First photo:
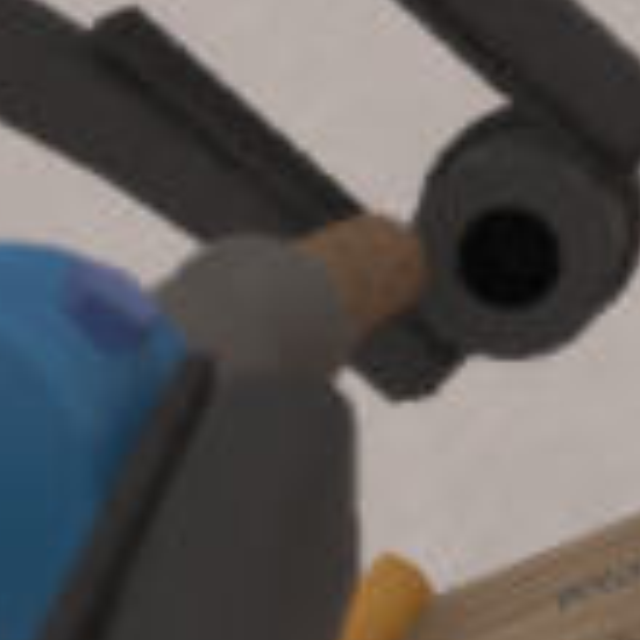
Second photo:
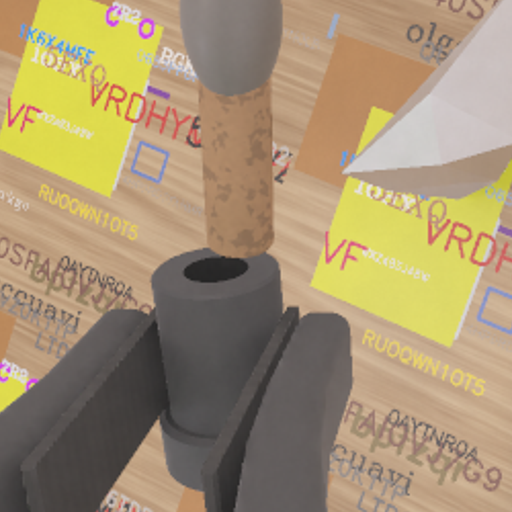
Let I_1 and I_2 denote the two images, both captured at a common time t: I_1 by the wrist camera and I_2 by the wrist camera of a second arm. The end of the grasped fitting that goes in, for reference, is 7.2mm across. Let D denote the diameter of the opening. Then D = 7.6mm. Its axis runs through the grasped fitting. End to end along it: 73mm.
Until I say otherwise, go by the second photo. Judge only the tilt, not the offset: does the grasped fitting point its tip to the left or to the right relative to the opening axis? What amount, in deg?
left, 3°
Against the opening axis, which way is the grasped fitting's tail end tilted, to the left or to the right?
right
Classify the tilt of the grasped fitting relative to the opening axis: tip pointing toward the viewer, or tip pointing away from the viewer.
away
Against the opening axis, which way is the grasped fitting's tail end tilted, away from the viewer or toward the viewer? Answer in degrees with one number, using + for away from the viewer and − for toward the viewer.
-7
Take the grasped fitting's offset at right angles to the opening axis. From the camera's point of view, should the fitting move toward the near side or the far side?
Toward the far side.
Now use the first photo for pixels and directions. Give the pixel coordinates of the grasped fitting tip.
x=376, y=264
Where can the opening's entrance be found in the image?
x=508, y=258
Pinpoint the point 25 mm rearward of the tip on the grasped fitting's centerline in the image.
x=260, y=323
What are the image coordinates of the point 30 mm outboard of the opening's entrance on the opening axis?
x=463, y=330
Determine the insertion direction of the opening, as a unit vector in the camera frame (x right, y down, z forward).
[0.02, -0.18, 0.98]
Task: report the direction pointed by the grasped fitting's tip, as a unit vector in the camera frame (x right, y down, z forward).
[0.16, -0.17, 0.97]
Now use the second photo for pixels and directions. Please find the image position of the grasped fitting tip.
x=240, y=242
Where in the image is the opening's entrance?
x=216, y=269
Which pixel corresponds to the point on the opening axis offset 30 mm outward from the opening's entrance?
x=185, y=15
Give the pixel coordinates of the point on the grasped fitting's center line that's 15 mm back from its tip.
x=236, y=116
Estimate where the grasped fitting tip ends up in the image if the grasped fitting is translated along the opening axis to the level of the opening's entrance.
x=246, y=294
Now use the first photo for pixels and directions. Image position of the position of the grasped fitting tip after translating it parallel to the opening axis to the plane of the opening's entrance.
x=389, y=251
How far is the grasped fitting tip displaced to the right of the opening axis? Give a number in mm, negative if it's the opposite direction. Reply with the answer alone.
-8.5
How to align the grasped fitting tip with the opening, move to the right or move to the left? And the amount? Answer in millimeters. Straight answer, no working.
right, 8.5 mm
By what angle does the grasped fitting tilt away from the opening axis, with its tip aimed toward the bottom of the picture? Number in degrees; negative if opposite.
0
